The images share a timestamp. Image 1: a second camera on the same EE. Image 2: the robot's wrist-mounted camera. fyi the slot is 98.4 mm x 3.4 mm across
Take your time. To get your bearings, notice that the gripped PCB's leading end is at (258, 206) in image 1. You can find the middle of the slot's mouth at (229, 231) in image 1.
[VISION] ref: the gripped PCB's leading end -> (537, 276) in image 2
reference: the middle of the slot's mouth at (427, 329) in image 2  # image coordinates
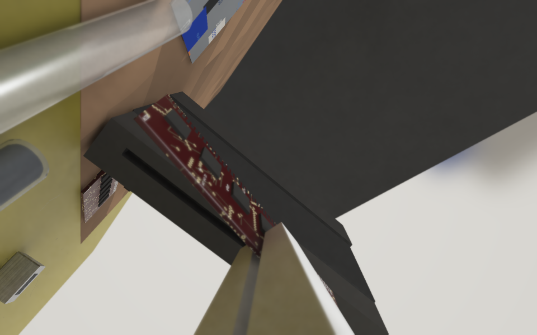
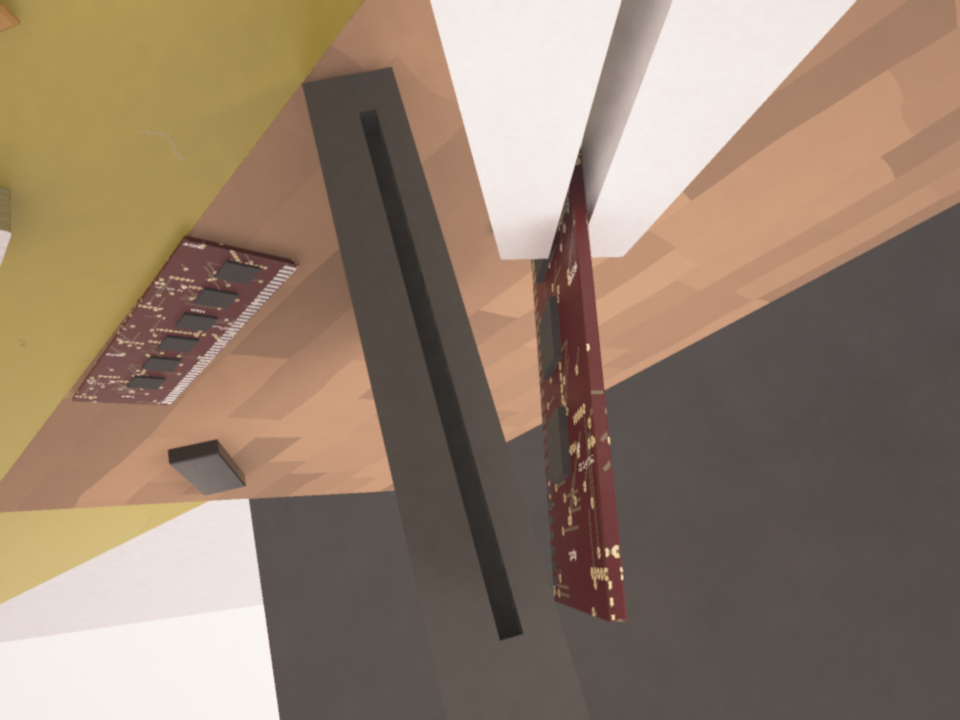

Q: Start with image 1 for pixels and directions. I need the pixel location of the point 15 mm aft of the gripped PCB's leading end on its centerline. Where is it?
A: (261, 228)

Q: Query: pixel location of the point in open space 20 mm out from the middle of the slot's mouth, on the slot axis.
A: (222, 259)

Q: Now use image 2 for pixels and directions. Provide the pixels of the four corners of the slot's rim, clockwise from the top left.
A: (359, 115), (376, 112), (522, 628), (498, 635)

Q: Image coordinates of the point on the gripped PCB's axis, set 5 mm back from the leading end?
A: (541, 262)

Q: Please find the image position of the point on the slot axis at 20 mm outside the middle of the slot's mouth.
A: (420, 265)

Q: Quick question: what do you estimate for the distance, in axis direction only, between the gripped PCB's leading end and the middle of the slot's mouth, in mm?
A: 8.7 mm

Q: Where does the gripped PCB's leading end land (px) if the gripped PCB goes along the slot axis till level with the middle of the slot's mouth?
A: (531, 302)

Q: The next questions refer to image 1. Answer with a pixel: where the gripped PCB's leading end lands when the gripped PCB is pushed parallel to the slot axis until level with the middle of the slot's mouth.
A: (259, 197)

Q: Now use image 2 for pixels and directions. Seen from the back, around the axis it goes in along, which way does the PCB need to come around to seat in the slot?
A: Counterclockwise

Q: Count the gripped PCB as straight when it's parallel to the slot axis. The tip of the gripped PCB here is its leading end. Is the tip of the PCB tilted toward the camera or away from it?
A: away

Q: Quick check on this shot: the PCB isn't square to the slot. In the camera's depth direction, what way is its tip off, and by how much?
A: Away from the camera, 6°

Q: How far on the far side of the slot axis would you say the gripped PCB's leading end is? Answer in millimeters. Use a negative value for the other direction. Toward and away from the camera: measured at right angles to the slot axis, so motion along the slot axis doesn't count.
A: 6.1

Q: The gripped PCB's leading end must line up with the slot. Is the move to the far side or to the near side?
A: near side

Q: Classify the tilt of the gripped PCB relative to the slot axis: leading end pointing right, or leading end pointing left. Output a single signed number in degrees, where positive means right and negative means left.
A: -1

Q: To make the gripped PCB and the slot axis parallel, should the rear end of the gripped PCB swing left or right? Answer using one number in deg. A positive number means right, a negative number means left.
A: -1
